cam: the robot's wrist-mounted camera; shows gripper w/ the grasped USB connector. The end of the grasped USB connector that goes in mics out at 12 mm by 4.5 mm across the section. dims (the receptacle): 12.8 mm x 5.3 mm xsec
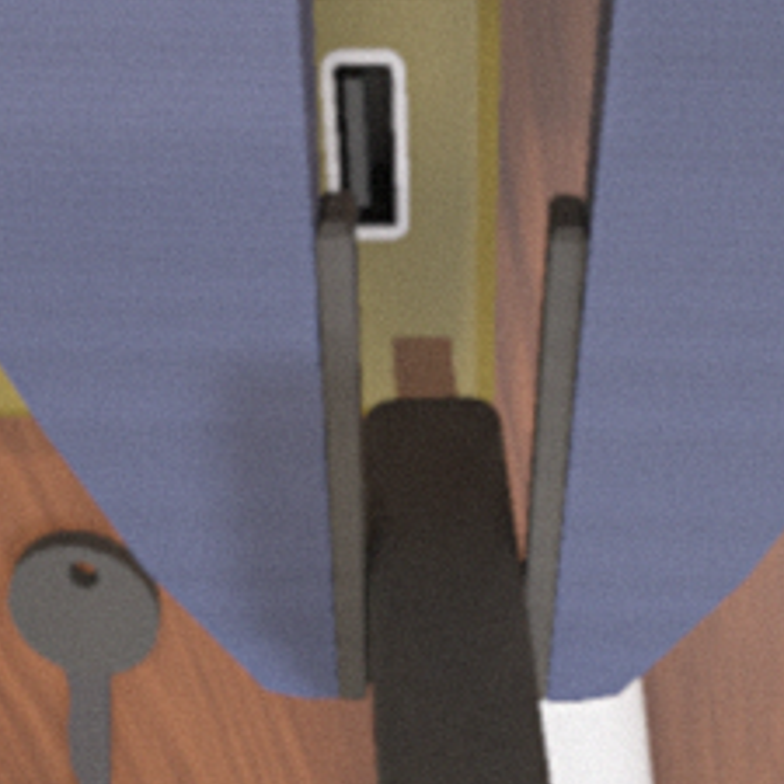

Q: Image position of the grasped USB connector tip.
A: (420, 413)
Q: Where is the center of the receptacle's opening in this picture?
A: (366, 148)
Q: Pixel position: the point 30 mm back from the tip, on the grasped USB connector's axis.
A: (446, 681)
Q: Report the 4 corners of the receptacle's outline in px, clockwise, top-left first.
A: (330, 63), (394, 62), (399, 228), (341, 228)
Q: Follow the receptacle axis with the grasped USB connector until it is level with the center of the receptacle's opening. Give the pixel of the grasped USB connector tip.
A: (428, 193)
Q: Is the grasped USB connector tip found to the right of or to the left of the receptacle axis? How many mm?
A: right, 5.7 mm
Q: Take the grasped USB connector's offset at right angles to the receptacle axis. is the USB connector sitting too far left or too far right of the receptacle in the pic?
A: too far right
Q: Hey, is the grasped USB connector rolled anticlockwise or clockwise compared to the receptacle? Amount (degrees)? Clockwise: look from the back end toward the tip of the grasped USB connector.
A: clockwise, 2 deg
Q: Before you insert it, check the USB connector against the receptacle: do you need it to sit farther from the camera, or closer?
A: Closer
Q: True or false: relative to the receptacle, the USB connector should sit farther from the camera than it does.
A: False
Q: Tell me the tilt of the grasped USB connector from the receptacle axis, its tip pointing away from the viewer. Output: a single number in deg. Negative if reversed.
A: -1
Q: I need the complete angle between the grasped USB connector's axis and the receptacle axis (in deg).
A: 5 deg
